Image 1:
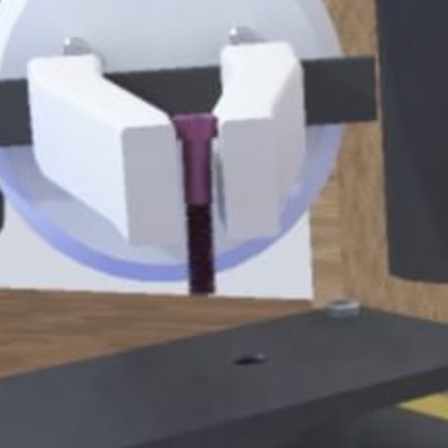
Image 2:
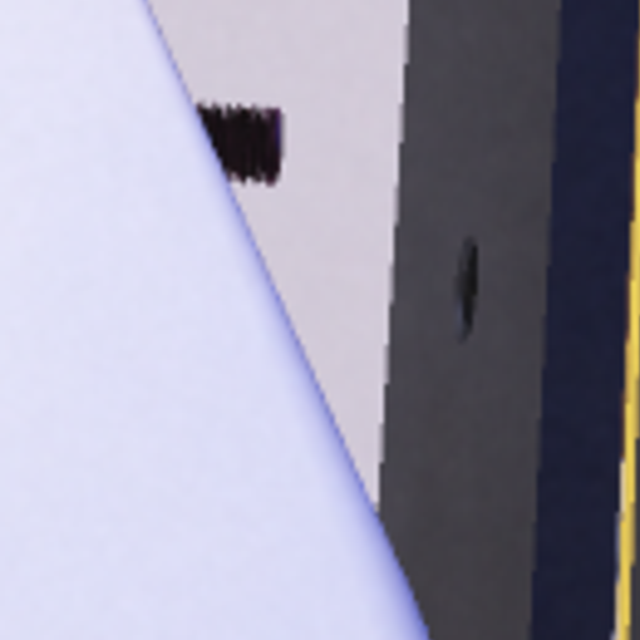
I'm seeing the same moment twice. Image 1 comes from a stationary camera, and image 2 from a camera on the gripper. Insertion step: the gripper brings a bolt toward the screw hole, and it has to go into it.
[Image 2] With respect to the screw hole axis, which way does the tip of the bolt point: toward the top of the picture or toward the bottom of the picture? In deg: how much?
2° up
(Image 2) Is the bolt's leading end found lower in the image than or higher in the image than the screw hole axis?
Higher
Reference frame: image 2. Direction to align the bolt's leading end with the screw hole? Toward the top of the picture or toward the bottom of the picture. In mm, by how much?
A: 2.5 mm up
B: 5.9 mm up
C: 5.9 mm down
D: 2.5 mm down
C
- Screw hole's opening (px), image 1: (249, 359)
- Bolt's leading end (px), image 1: (202, 293)
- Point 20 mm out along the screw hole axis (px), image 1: (240, 211)
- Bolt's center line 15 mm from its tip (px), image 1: (197, 179)
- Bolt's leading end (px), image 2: (277, 146)
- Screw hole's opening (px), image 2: (465, 289)
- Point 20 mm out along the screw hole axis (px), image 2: (52, 249)
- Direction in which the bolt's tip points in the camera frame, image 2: [1.00, 0.07, 0.06]
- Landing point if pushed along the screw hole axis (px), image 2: (479, 166)
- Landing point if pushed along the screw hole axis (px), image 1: (206, 365)
